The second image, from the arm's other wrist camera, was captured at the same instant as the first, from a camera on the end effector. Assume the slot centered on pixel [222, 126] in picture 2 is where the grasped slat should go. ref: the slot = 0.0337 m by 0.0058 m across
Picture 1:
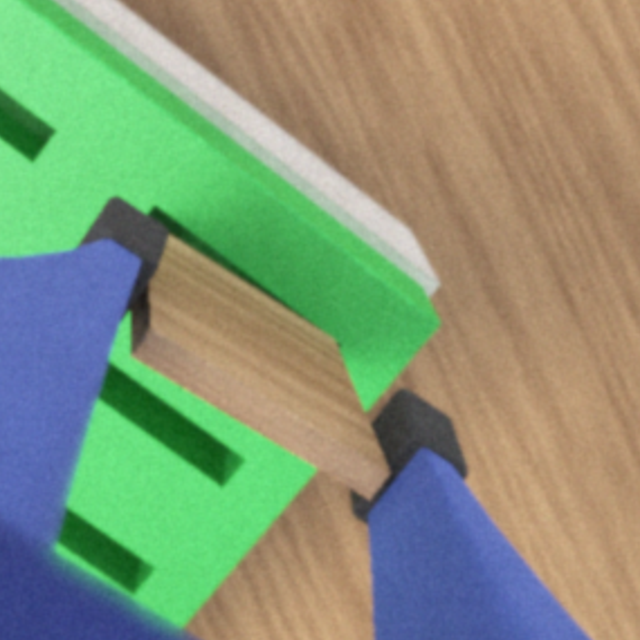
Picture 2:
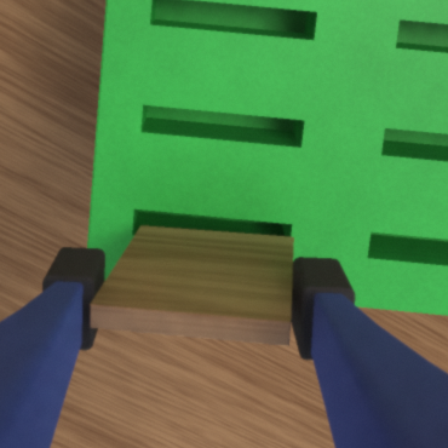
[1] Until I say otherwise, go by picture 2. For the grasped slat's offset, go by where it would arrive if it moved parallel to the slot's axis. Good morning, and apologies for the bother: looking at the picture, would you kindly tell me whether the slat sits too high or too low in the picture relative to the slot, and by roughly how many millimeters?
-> Too low, by 23.1 mm
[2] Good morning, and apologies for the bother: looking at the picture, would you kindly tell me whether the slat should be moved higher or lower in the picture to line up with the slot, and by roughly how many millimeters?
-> Higher, by 23.1 mm
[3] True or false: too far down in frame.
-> True
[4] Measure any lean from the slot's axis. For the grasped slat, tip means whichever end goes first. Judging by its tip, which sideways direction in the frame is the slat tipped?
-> Right
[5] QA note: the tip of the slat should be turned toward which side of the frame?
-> Left
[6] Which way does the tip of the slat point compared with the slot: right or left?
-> Right
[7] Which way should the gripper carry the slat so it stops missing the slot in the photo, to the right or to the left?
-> It should carry it to the right.
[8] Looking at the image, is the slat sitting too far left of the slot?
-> Yes
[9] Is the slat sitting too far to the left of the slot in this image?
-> Yes
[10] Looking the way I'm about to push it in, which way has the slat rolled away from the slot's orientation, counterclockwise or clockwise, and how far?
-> Counterclockwise, 3.3°.
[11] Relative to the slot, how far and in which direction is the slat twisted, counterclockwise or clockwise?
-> It's twisted 3.3° counterclockwise.
